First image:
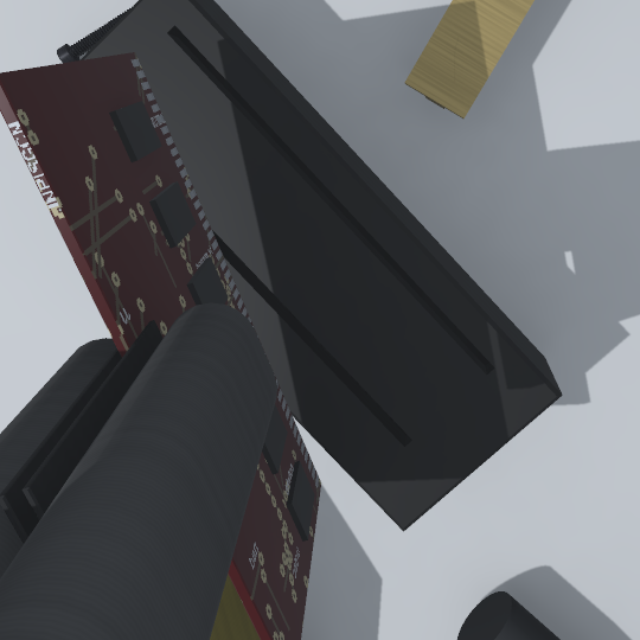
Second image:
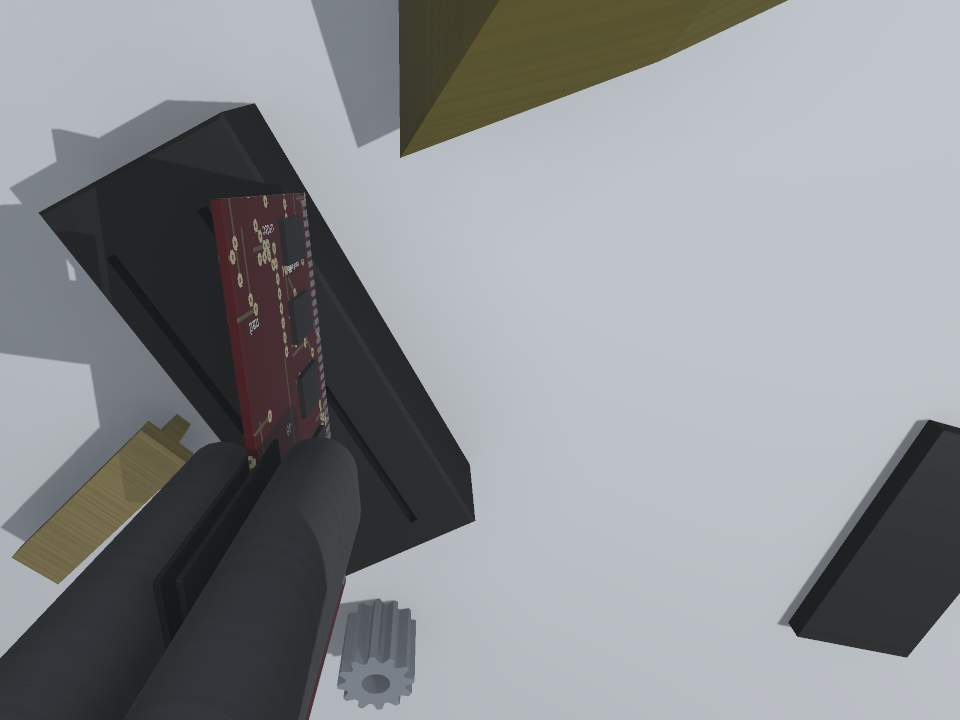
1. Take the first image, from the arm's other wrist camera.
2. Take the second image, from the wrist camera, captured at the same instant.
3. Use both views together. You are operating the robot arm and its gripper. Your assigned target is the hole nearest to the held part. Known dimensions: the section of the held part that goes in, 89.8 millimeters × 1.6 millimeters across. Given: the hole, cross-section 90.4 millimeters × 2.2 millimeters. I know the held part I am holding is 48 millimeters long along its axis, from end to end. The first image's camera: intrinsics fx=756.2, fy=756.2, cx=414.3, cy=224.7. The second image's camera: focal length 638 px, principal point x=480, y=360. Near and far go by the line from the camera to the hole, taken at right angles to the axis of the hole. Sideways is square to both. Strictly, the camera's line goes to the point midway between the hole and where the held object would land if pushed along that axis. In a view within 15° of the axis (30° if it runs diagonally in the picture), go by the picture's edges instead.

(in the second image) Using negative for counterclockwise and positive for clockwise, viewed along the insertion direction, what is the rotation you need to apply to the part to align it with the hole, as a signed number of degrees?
-24.1°

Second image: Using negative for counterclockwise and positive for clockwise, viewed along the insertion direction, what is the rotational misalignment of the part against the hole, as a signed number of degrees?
+24.1°

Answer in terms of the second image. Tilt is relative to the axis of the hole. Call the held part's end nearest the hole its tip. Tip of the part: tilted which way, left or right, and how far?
5.0° to the right

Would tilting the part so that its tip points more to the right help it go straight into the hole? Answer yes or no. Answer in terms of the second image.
no

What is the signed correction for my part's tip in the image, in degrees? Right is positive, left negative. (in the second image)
-5.0°

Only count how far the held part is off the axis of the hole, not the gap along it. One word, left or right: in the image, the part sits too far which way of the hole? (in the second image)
right

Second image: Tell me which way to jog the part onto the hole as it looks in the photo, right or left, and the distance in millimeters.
Left, 1.8 millimeters

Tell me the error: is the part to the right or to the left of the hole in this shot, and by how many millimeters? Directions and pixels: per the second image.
To the right, 1.8 millimeters

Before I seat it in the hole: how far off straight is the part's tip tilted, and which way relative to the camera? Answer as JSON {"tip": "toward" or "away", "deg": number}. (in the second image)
{"tip": "away", "deg": 8.6}

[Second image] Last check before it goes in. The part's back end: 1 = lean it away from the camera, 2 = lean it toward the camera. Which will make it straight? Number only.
1

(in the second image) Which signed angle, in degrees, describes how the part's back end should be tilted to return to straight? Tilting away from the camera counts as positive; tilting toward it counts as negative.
+8.6°
